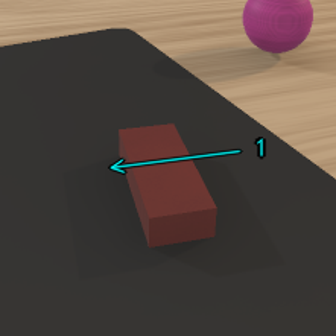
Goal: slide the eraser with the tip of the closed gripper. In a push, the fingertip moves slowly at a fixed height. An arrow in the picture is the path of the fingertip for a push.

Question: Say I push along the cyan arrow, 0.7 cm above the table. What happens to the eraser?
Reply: It slides, and turns counterclockwise by about 50° (seen from above).
